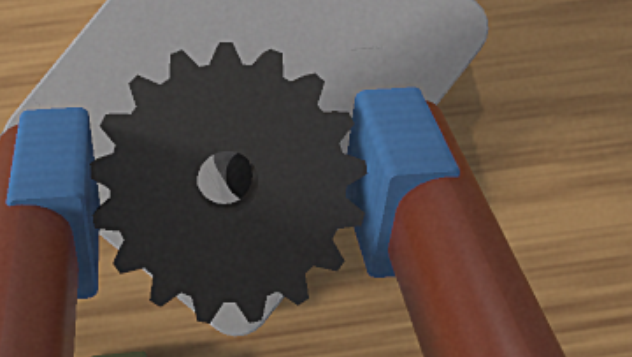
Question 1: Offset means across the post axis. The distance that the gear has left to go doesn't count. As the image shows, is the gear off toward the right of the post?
No
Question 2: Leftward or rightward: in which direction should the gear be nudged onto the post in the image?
Rightward
